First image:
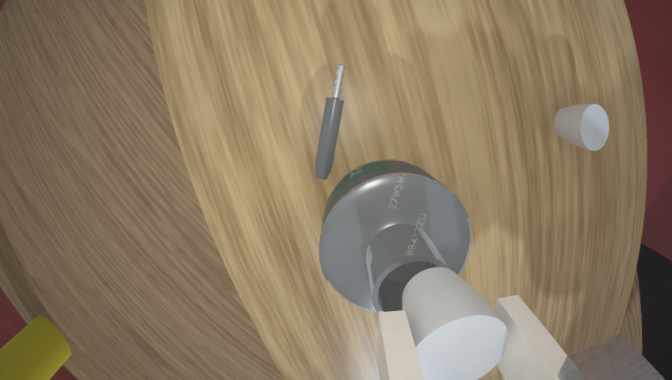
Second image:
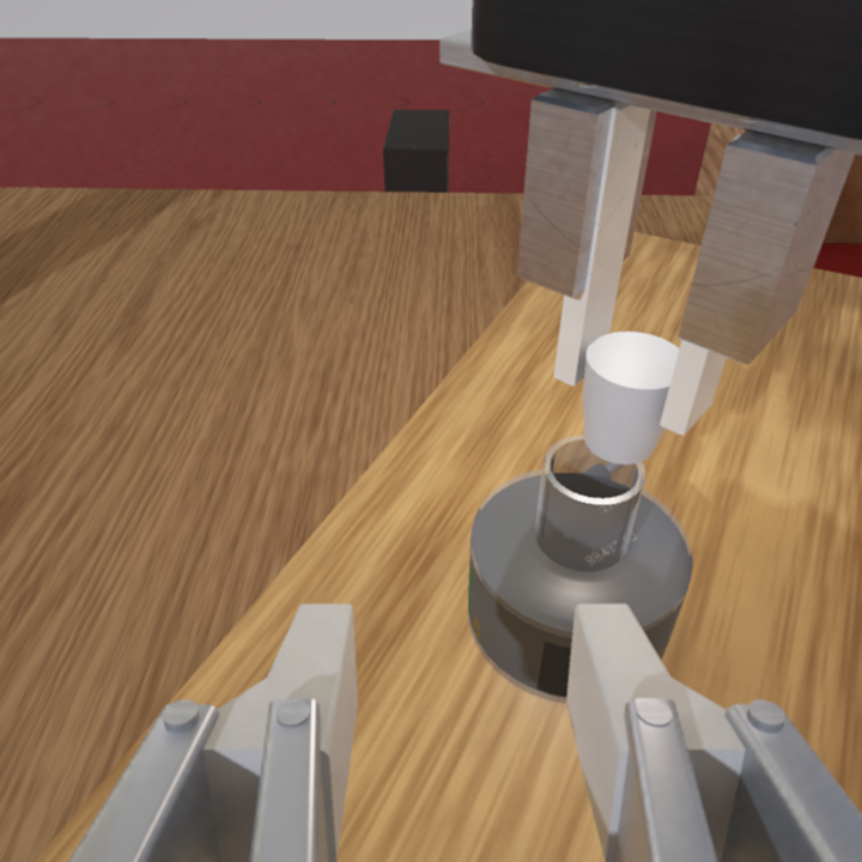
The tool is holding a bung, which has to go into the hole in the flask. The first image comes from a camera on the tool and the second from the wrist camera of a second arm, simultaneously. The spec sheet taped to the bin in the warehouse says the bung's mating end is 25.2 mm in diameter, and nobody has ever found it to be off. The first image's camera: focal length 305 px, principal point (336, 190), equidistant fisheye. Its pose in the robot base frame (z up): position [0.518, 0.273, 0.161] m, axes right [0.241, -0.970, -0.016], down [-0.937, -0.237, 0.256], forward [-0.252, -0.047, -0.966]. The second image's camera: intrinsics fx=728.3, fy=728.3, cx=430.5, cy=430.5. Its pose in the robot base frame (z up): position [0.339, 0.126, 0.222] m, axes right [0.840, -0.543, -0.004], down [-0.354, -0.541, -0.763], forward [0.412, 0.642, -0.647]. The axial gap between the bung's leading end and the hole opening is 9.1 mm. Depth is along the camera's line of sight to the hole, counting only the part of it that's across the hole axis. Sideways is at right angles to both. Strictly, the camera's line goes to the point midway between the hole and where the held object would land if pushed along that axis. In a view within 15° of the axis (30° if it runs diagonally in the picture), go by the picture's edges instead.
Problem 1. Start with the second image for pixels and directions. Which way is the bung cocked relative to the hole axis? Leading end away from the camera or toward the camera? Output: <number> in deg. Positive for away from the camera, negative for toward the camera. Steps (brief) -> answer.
Leading end at (619, 441)
20 mm back along its center line: (631, 386)
If it were straight, that would be at (631, 386)
The difference has a component of 0.0 px away from the camera
At about 2.12 px/mm, that's 0.0 / 2.12 = 0.0 mm
Its back end leans asin(0.0 / 20) = 0° that way
Answer: 0
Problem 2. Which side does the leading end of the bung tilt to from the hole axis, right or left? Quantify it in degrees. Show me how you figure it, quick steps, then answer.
Leading end at (619, 441)
20 mm back along its center line: (631, 386)
If it were straight, that would be at (631, 386)
The difference has a component of 0.0 px left
At about 3.76 px/mm, that's 0.0 / 3.76 = 0.0 mm
Its back end leans asin(0.0 / 20) = 0° that way
Answer: 0°
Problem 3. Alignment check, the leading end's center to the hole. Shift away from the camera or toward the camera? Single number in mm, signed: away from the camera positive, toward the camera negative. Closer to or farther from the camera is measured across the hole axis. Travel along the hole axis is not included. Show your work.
The second image: leading end at (619, 441), hole at (594, 467)
The first image: leading end at (432, 293), hole at (414, 293)
Let g be the gap along the axis, d the offset away from the second image's camera, and s the offset to the right in the second image
s ≈ 5.6 mm
In the second image it looks 9.1 mm out along the axis: 0.74 g + 0.67 d - 0.01 s = 9.1
In the first image it looks 2.5 mm out along the axis: 0.6 g - 0.8 d - 0.03 s = 2.5
Solving: g = 9.2 mm, d = 3.5 mm
Answer: -3.5
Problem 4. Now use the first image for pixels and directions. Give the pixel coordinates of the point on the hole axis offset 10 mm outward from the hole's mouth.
(420, 309)
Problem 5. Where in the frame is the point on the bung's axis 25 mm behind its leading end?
(456, 346)
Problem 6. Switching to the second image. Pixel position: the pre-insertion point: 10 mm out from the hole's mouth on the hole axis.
(598, 442)
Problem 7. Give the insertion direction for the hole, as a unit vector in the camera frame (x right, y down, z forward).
[0.00, 0.76, 0.65]
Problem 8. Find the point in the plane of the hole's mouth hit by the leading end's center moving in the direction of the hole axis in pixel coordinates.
(614, 463)
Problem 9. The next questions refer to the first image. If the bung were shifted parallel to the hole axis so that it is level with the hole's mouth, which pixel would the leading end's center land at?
(425, 279)
